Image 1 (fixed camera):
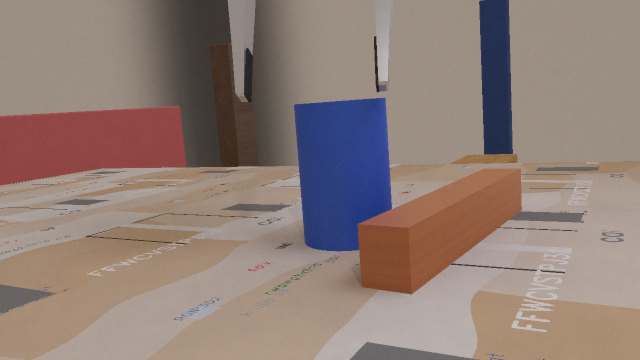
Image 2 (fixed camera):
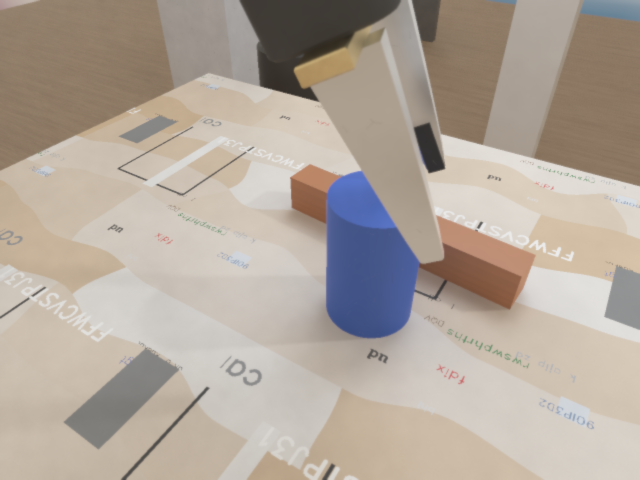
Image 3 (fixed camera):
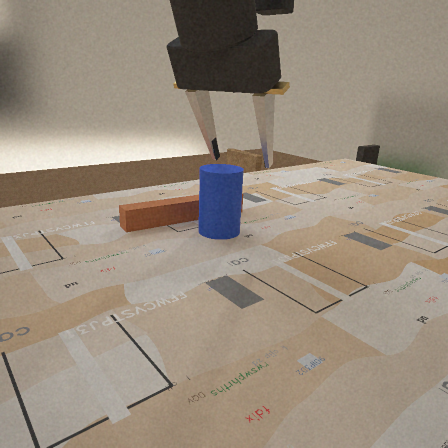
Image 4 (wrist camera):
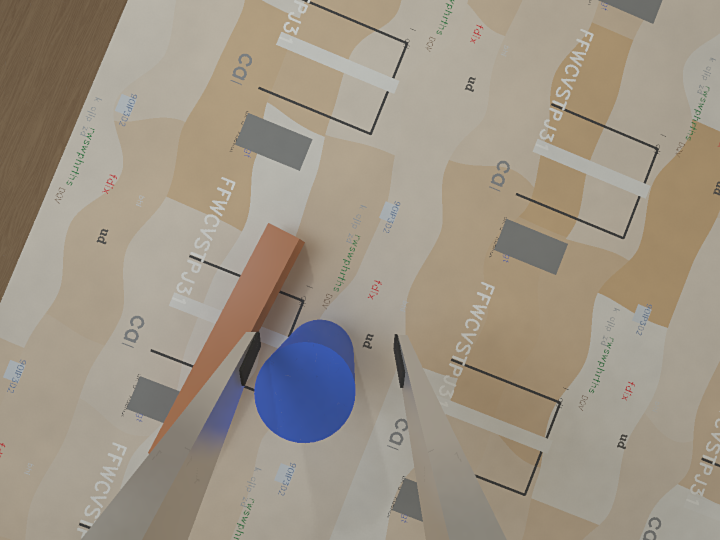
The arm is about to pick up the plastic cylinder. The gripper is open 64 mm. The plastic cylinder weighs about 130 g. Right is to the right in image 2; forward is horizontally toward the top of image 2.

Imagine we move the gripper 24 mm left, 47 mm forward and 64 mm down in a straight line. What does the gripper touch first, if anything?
The plastic cylinder
